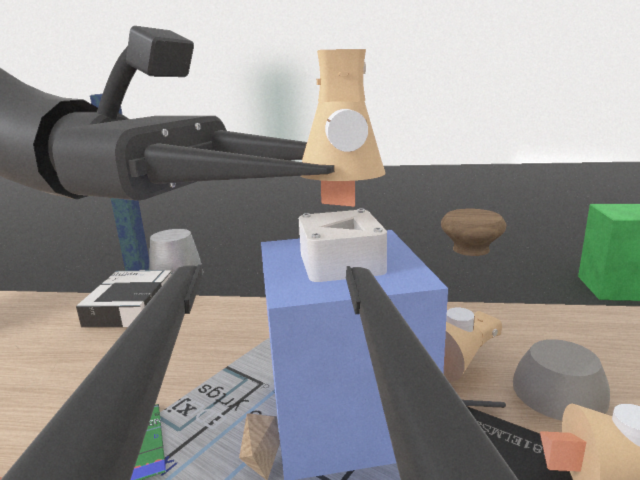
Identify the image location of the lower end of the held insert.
(341, 202)
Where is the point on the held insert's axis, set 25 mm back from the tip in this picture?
(341, 162)
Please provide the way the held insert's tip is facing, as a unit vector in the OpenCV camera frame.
[0.02, 0.95, 0.31]
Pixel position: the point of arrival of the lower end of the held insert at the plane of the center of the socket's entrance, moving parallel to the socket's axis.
(342, 225)
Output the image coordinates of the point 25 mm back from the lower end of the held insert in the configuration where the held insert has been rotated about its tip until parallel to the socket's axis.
(340, 162)
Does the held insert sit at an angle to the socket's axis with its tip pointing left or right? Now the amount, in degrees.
1° left
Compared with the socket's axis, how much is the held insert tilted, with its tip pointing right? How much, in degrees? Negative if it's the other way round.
-1
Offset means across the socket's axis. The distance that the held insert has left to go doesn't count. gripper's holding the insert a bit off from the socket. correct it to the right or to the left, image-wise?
to the right
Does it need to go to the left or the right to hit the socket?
right
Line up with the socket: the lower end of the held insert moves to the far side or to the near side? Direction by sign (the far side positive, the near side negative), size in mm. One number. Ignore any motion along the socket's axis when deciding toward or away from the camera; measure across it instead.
2.6
